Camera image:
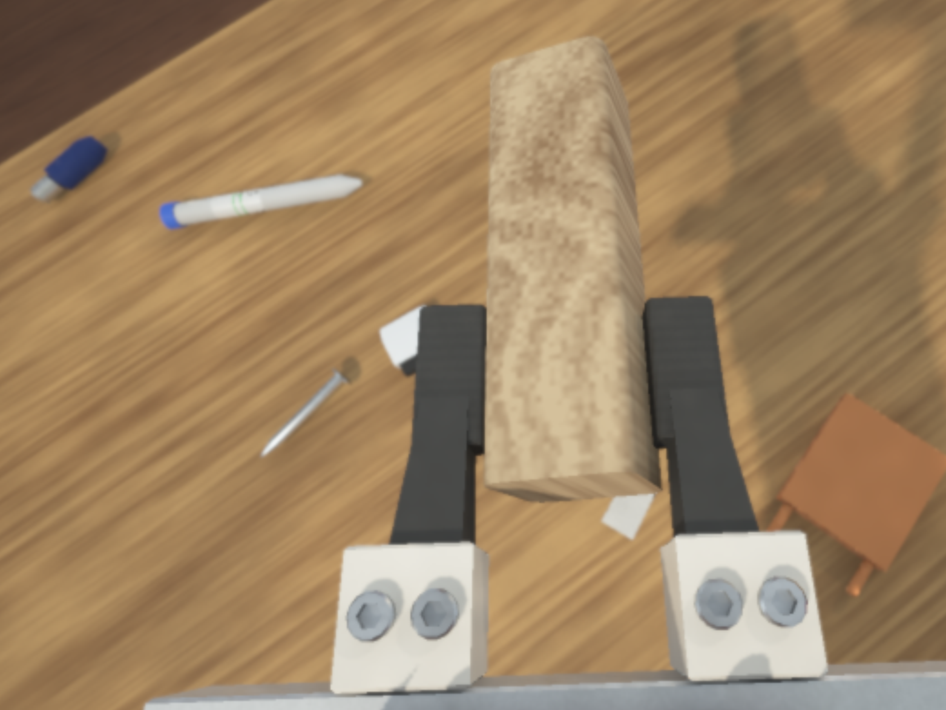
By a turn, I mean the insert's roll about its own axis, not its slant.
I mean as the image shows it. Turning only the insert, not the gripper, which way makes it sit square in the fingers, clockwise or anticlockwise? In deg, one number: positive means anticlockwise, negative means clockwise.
-18
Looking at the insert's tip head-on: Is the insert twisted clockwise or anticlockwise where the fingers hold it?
Clockwise
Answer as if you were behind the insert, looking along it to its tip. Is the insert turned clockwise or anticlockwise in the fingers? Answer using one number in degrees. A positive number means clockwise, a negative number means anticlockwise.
-18
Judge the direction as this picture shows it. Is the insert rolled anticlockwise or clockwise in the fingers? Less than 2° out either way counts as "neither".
Anticlockwise
